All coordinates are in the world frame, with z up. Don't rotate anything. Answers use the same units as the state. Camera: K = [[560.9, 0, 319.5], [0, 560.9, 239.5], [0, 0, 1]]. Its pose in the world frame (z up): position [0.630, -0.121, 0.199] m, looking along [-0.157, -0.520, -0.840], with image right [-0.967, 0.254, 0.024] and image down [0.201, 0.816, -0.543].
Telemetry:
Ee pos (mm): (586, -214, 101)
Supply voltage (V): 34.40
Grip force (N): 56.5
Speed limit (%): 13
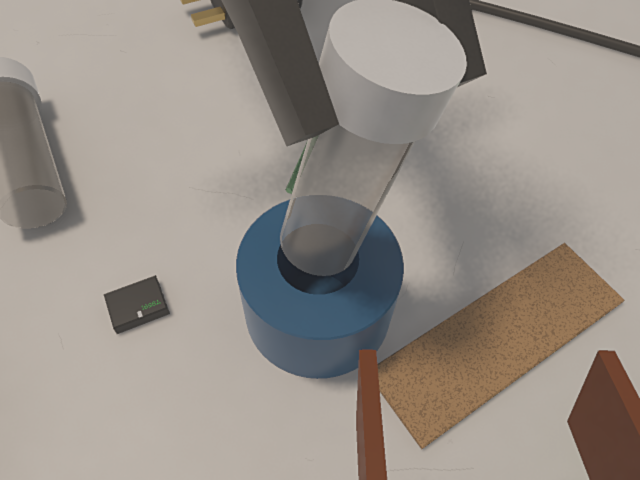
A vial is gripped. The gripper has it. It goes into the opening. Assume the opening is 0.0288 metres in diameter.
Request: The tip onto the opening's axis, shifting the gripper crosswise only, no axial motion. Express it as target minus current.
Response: (0, 1, 0)

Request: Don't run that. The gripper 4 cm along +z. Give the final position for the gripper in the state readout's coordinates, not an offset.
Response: (586, -214, 141)
